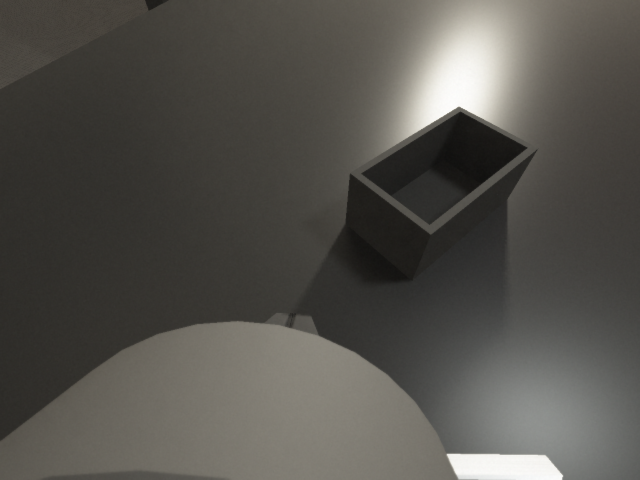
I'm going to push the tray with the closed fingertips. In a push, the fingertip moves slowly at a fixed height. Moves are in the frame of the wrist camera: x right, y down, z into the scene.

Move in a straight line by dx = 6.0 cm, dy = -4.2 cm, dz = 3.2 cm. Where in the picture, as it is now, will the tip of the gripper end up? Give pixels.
(401, 231)

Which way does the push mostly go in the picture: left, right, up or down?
right

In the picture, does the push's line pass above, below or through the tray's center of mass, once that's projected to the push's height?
Through it

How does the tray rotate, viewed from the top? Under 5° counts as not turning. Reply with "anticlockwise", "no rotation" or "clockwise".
no rotation
